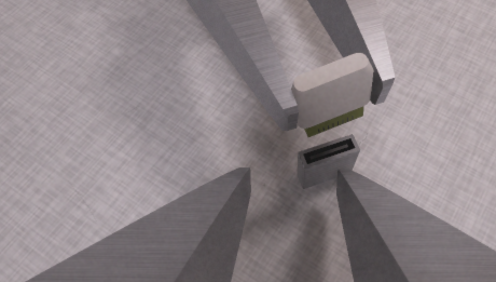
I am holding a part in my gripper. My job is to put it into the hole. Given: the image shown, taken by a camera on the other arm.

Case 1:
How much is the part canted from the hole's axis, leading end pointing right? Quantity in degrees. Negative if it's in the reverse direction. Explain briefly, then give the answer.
Leading end at (333, 122)
30 mm back along its center line: (331, 77)
If it were straight, that would be at (342, 78)
The difference has a component of 11.5 px left
At about 2.84 px/mm, that's 11.5 / 2.84 = 4.0 mm
Its back end leans asin(4.0 / 30) = 8° that way, so its leading end points right
So: 8
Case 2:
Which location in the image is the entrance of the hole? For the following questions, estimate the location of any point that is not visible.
(329, 151)
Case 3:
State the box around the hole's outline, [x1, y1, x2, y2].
[302, 138, 355, 164]
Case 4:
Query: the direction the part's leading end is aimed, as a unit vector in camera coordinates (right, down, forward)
[0.13, 0.36, 0.92]
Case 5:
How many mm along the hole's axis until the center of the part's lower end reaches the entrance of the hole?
27.5 mm
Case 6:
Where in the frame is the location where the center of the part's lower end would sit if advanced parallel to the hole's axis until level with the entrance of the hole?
(327, 150)
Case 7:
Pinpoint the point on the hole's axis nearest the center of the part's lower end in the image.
(335, 122)
